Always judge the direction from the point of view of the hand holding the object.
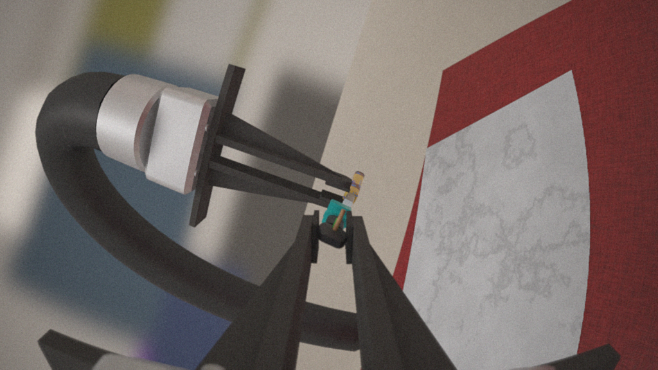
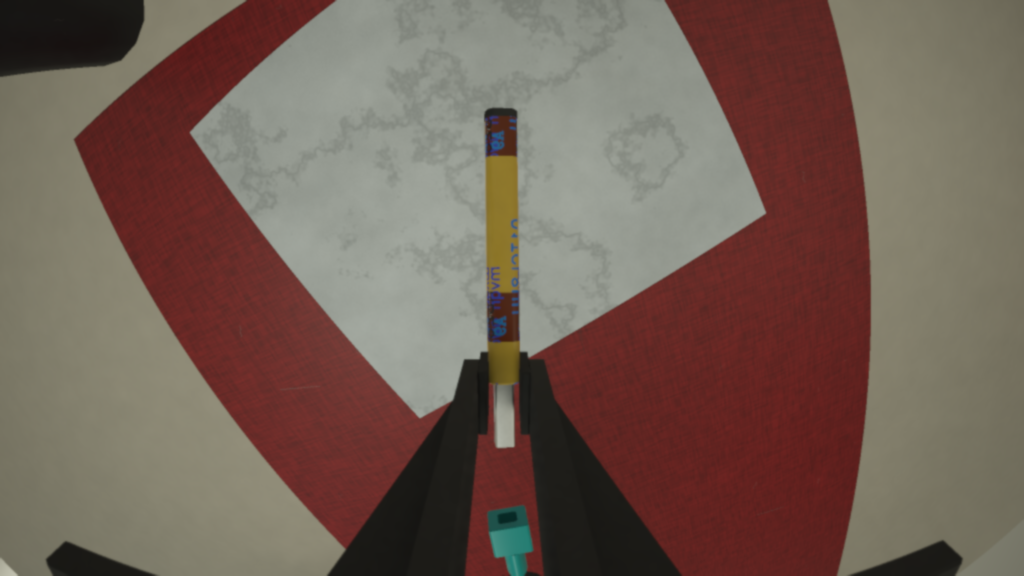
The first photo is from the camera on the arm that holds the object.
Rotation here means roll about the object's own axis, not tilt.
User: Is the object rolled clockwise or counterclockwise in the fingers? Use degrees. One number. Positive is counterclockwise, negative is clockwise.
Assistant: -23

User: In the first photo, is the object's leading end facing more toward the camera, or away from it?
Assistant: Away
